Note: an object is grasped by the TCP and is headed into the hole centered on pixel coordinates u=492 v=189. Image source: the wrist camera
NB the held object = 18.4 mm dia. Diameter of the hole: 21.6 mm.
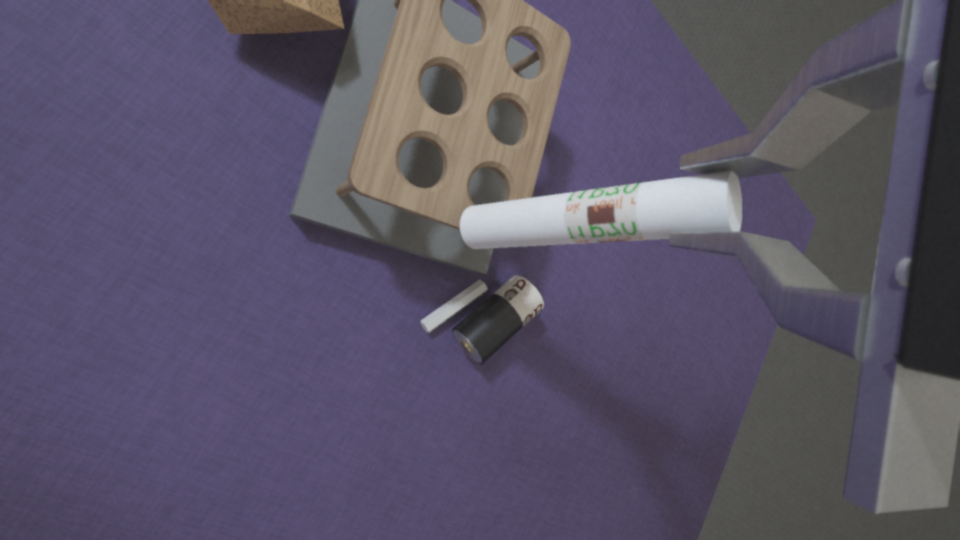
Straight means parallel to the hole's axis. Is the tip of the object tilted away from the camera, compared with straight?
No
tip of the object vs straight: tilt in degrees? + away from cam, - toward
-21°
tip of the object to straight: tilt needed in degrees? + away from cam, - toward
+21°
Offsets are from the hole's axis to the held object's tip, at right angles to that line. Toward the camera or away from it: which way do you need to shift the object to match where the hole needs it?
Away
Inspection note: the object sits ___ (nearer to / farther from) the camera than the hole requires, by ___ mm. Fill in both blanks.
Nearer to, 15.0 mm
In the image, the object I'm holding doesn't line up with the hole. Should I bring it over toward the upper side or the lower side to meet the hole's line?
upper
